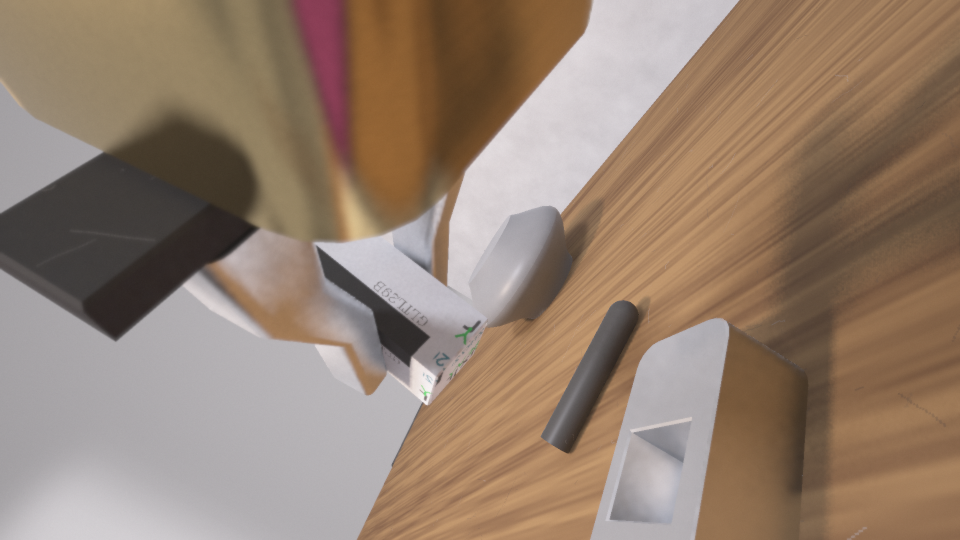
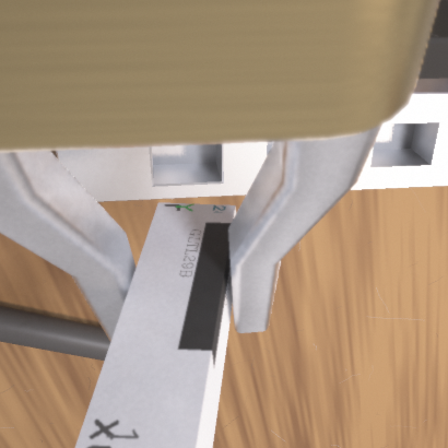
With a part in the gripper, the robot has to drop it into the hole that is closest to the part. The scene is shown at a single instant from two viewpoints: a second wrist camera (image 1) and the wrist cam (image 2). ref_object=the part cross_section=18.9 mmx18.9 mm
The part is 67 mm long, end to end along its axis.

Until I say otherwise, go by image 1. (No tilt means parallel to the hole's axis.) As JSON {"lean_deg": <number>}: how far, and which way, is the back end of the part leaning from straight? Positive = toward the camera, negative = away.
{"lean_deg": -16}

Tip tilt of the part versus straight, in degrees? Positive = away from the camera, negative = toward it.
-16°

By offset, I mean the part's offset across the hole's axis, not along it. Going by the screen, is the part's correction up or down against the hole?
The correction is up on the screen.

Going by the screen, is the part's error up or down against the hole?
The error is down on the screen.

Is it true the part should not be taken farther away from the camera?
Yes

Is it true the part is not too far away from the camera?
No

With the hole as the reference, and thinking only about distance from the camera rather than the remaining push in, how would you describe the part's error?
Further from the camera than the target

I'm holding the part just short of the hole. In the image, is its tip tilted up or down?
Down

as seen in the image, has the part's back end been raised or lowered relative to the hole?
it's been raised.
